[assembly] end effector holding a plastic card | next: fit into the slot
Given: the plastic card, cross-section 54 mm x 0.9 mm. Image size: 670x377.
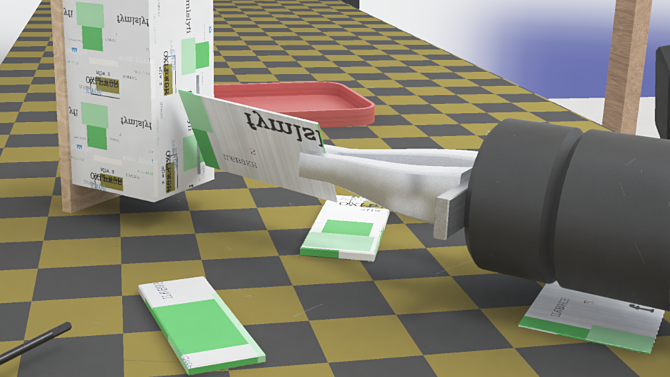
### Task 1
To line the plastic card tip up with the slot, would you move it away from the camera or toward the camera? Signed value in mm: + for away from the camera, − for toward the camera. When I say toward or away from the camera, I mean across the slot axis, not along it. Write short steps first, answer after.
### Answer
Tip at (192, 128), slot at (198, 125)
Gap along the axis ≈ 2.2 mm
Pushed straight in, it lands at (189, 128)
Its miss has a component of 8.6 px toward the camera
Scale that way ≈ 1.12 px/mm
Offset = 8.6 / 1.12 = 7.7 mm
=> +7.7
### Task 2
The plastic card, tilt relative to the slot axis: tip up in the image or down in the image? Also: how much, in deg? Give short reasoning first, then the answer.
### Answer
Tip at (192, 128)
50 mm back along its center line: (268, 148)
If it were straight, that would be at (270, 142)
The difference has a component of 6.6 px down in the image
At about 1.95 px/mm, that's 6.6 / 1.95 = 3.4 mm
Its rear end leans asin(3.4 / 50) = 4° that way, so its tip points up in the image
=> Up, 4°
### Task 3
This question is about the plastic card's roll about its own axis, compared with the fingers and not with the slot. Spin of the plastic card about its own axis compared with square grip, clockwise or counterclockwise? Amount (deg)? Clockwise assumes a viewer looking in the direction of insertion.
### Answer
Counterclockwise, 30°
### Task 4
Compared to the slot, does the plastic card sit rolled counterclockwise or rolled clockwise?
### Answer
Counterclockwise
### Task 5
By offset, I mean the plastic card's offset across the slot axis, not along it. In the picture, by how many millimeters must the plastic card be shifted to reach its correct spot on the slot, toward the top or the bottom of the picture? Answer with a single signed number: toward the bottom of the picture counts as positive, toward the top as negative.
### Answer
-2.2 mm
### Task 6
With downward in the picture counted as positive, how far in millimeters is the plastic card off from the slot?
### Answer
+2.2 mm
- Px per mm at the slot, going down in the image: 1.8
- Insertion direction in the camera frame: [-0.87, -0.17, 0.47]
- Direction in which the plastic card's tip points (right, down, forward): [-0.85, -0.23, 0.46]
